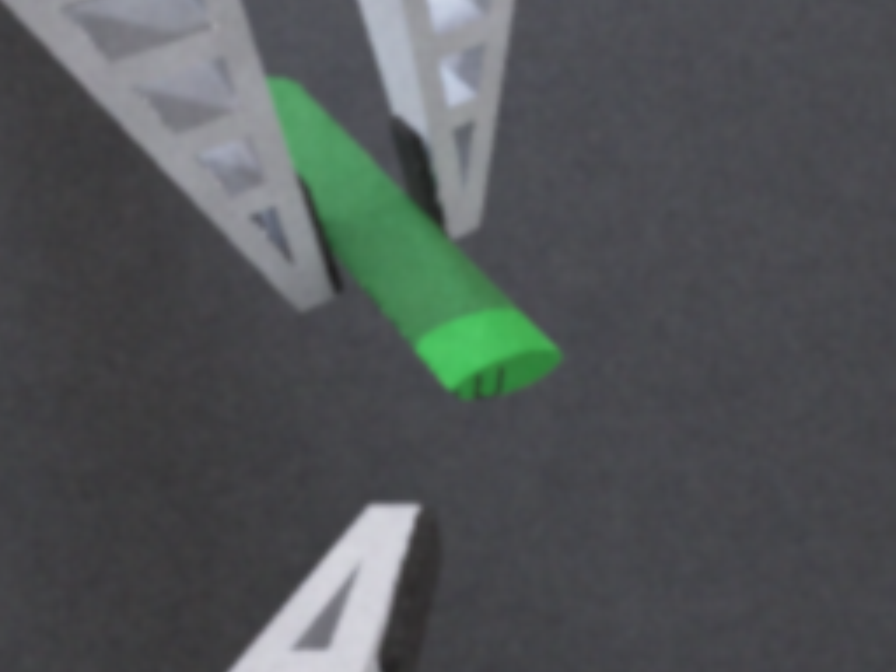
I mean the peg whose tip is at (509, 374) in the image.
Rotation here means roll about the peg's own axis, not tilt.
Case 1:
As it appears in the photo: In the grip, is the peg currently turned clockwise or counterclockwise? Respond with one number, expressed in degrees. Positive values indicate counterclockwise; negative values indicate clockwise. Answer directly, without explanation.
-16
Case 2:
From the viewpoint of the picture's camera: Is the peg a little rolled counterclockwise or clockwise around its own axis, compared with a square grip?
clockwise
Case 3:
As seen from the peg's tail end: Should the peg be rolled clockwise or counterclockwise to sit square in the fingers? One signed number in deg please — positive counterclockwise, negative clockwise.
-16
